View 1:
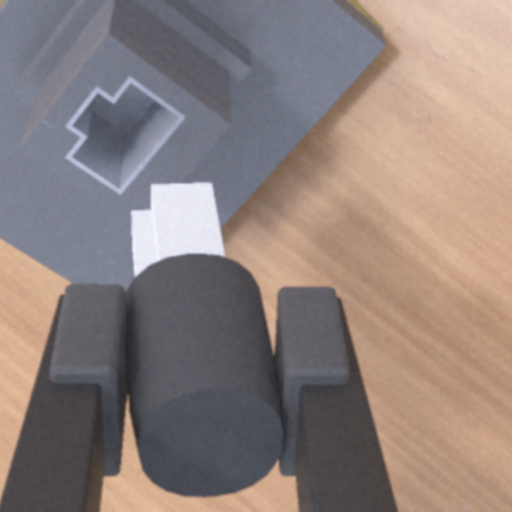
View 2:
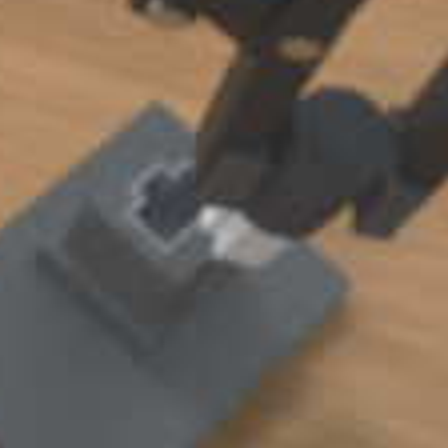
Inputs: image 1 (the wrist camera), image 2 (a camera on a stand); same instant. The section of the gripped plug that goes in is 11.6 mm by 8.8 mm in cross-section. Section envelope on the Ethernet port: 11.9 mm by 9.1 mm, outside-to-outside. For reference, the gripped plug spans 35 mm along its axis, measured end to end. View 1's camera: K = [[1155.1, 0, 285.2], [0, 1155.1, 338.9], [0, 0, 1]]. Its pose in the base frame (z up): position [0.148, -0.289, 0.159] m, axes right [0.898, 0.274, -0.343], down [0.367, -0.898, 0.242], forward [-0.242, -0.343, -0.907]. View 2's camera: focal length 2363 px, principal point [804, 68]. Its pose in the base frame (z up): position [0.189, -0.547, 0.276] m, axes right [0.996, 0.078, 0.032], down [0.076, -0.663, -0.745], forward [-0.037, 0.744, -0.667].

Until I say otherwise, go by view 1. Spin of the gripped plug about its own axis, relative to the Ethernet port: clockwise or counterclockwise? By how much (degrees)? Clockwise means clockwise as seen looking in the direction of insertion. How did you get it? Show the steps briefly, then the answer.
Across its leading end, its midline runs from [142, 227] to [220, 225]
Matched to the Ethernet port, that would run from [149, 207] to [211, 244]
So it's rolled about 37° counterclockwise
=> counterclockwise, 37°
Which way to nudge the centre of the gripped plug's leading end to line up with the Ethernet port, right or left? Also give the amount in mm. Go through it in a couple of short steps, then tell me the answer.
Leading end at [181, 226], Ethernet port at [125, 137]
Gap along the axis ≈ 10.1 mm
Pushed straight in, it lands at [182, 184]
Its miss has a component of 61.6 px right
Scale that way ≈ 8.52 px/mm
Offset = 61.6 / 8.52 = 7.2 mm
=> left, 7.2 mm
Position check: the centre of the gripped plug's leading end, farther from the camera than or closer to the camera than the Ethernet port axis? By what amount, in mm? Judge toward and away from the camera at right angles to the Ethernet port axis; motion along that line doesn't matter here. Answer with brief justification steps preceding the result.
View 1: leading end at [181, 226], Ethernet port at [125, 137]
View 2: leading end at [240, 223], Ethernet port at [176, 205]
Let g be the gap along the axis, d the offset away from view 1's camera, and s the offset to the right in view 1
s ≈ 7.2 mm
In view 1 it looks 8.8 mm out along the axis: 0.44 g + 0.9 d - 0.05 s = 8.8
In view 2 it looks 2.3 mm out along the axis: 0.48 g - 0.83 d + 0.27 s = 2.3
Solving: g = 9.9 mm, d = 5.3 mm
=> farther, 5.3 mm
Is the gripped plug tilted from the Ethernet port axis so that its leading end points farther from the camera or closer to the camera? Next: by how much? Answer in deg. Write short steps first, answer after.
If it were straight, the gripped plug would be seen about 30° from end-on
It's seen about 35° from end-on
Its back end leans 35 - 30 = 5° farther from the camera, so its leading end points closer to the camera
=> closer, 5°
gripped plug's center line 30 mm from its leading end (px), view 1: [205, 408]
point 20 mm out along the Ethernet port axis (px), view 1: [113, 222]
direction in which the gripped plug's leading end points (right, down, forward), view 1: [-0.14, -0.64, 0.76]
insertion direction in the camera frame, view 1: [-0.05, -0.58, 0.81]
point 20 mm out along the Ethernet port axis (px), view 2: [216, 143]
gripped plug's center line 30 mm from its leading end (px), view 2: [327, 149]
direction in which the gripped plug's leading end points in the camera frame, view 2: [-0.55, 0.36, 0.75]
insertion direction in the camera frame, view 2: [-0.47, 0.46, 0.76]
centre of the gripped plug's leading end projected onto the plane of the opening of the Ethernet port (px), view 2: [220, 252]
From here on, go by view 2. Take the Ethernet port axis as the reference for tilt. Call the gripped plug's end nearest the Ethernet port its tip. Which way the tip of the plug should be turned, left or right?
It should be turned to the right.
